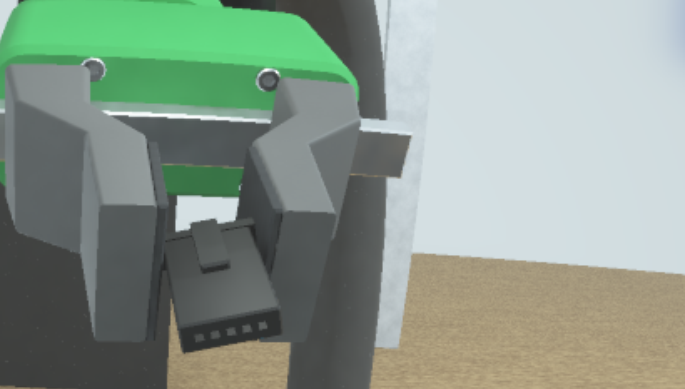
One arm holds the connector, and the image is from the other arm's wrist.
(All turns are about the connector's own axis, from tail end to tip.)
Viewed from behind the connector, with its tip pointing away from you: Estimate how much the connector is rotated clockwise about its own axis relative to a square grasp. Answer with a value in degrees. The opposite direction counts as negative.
14
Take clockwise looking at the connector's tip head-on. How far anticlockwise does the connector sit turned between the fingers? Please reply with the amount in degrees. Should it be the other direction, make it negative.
14
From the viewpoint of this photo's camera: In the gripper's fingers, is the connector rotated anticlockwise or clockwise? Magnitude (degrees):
14 degrees anticlockwise
